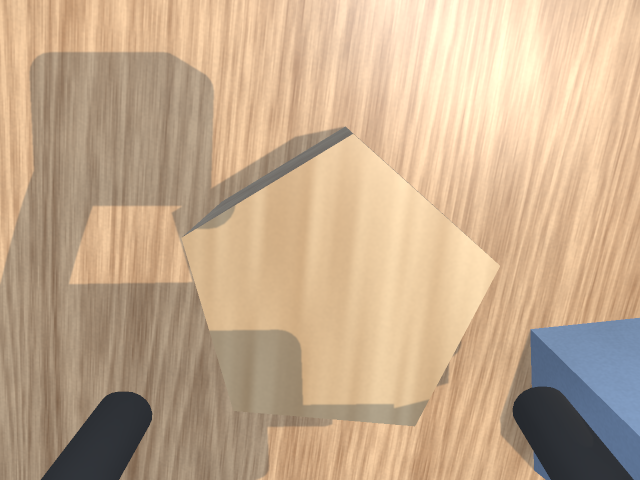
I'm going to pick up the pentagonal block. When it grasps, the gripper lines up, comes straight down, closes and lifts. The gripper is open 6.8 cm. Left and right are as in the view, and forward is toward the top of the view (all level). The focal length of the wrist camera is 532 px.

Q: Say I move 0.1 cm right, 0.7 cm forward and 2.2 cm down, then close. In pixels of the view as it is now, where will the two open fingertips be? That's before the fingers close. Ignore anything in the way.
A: (187, 331) and (485, 327)

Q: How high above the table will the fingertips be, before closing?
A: 1.3 cm

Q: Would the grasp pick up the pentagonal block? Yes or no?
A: Yes

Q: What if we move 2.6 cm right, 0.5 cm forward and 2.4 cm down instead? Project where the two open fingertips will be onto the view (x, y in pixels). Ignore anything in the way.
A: (297, 335) and (590, 331)

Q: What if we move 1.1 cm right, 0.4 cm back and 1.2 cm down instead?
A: (225, 396) and (543, 392)

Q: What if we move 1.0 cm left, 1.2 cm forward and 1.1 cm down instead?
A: (120, 329) and (449, 325)
